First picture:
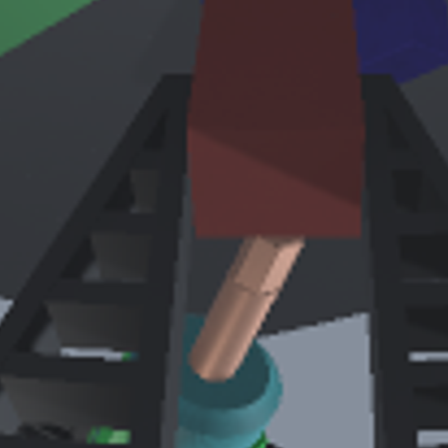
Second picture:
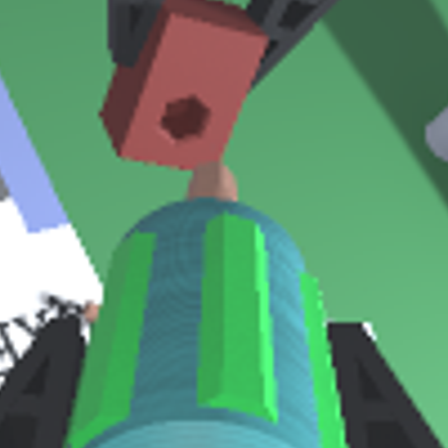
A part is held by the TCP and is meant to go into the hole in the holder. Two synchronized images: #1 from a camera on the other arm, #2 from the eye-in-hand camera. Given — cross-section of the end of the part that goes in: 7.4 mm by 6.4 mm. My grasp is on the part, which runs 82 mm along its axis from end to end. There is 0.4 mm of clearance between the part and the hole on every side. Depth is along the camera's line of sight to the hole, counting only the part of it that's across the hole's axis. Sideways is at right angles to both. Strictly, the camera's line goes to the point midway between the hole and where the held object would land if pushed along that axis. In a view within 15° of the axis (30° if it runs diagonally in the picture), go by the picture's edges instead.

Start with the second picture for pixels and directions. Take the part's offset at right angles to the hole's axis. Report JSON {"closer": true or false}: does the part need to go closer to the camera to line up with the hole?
{"closer": true}
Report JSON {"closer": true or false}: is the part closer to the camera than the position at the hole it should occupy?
{"closer": false}
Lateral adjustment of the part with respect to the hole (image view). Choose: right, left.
Right
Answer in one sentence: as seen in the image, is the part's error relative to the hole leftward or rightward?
Its error is leftward.
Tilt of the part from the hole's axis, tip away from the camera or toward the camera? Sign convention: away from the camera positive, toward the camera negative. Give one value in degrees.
16
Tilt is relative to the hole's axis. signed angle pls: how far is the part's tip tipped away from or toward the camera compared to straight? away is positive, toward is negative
+16°
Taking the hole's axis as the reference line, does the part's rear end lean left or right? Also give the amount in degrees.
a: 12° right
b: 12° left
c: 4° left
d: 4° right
b
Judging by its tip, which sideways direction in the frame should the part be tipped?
Left
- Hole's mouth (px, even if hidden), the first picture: (277, 139)
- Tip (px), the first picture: (279, 228)
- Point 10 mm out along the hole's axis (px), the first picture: (278, 197)
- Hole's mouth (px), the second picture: (183, 120)
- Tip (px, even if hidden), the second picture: (211, 180)
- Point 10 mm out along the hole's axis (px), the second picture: (200, 148)
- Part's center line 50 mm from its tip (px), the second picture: (204, 355)
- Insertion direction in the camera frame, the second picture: [-0.32, -0.35, 0.88]
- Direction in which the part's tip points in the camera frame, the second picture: [-0.01, -0.23, 0.97]
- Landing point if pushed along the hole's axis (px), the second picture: (180, 128)
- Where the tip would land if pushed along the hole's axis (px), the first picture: (277, 131)
